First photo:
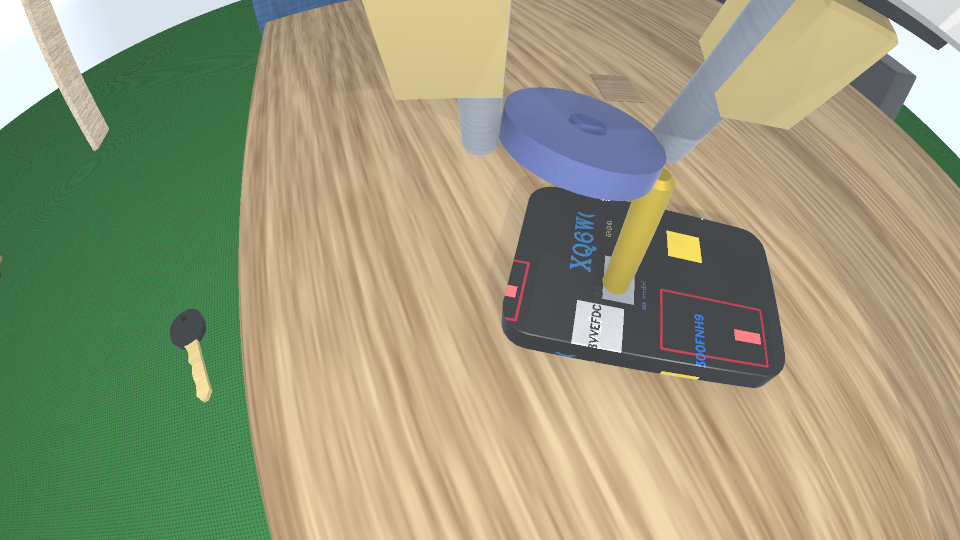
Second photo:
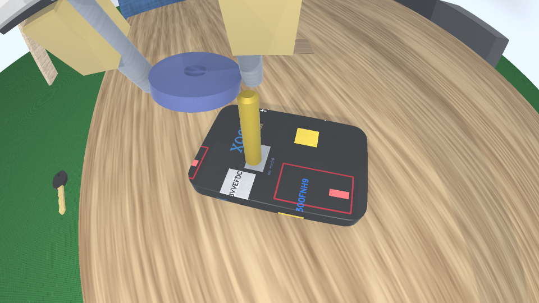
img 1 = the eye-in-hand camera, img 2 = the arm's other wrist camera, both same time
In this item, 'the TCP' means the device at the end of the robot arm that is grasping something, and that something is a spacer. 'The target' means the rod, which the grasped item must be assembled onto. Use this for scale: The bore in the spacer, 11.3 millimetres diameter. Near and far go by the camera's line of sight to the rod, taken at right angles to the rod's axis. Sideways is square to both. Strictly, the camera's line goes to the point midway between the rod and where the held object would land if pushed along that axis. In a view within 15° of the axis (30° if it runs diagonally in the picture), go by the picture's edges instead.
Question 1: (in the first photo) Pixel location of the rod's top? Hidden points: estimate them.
[660, 173]

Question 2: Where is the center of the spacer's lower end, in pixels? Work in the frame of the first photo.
[578, 149]

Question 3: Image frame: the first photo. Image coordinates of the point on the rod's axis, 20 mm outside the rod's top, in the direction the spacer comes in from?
[680, 116]

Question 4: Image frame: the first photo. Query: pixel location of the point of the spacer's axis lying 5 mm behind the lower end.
[584, 133]

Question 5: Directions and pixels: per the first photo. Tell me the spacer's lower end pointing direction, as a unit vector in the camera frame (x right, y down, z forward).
[-0.18, 0.67, 0.72]

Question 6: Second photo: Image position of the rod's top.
[247, 93]

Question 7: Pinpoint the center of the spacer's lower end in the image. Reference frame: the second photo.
[195, 84]

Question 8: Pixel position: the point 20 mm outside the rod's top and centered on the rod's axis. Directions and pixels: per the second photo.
[244, 58]

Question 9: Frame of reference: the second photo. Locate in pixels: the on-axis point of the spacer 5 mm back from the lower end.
[195, 76]

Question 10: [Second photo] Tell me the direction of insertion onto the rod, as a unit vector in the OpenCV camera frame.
[0.00, 0.60, 0.80]

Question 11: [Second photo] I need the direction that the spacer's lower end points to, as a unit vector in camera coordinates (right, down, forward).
[-0.18, 0.67, 0.72]

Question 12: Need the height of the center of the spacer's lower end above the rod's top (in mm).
5.7

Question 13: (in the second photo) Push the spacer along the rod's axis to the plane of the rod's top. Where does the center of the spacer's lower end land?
[197, 93]

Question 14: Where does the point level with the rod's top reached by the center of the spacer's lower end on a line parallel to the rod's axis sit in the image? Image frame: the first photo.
[575, 165]

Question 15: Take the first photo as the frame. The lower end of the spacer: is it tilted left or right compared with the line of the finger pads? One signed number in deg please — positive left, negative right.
10

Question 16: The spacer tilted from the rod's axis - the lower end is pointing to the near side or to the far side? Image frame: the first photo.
near side

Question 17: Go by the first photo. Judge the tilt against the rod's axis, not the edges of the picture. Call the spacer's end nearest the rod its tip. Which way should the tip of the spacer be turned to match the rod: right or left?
Right

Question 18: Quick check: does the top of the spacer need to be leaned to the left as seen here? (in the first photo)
Yes.

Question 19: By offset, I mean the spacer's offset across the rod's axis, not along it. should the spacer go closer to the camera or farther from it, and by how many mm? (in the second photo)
closer to the camera, 7.9 mm
